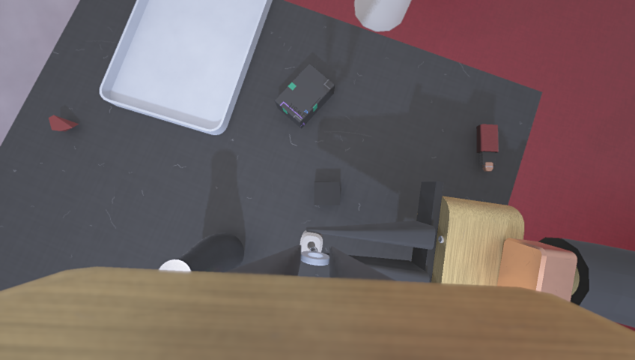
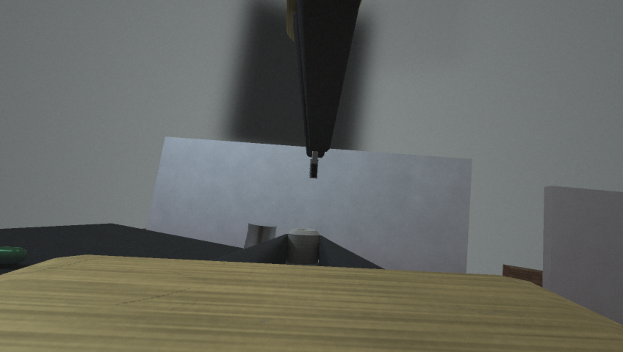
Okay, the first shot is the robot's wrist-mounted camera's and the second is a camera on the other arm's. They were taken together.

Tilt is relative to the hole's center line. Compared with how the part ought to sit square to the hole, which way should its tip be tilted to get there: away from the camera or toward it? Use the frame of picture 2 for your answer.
Toward it
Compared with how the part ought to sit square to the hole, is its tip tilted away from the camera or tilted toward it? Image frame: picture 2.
Away from the camera
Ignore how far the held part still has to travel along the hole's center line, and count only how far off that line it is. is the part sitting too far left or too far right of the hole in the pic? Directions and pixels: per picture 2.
too far right
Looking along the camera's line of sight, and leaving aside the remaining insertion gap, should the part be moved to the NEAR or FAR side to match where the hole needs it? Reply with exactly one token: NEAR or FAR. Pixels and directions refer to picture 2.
FAR
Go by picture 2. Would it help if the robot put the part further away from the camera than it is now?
Yes
